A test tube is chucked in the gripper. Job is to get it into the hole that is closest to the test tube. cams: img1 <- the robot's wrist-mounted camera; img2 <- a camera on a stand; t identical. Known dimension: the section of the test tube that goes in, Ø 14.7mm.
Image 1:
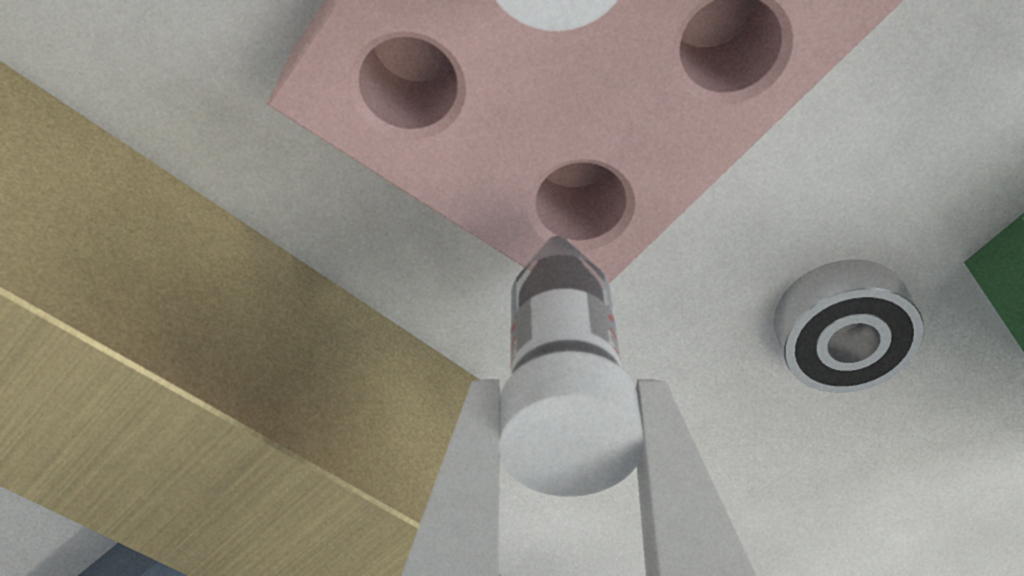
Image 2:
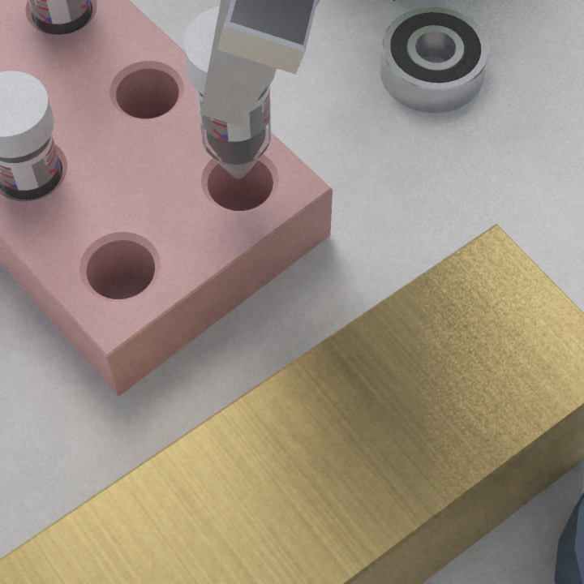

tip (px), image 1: [557, 245]
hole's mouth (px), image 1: [581, 206]
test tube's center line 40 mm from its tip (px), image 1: [569, 425]
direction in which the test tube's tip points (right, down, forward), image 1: [0.00, -0.60, 0.80]
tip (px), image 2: [238, 171]
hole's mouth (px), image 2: [240, 180]
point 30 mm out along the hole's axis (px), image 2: [234, 99]
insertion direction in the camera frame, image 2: [0.00, 0.48, 0.88]
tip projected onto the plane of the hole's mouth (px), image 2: [240, 196]
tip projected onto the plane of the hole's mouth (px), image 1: [554, 212]
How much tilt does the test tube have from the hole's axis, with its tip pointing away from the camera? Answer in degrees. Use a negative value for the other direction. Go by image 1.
0
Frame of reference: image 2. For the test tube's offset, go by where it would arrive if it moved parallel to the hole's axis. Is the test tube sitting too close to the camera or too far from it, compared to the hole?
Too close
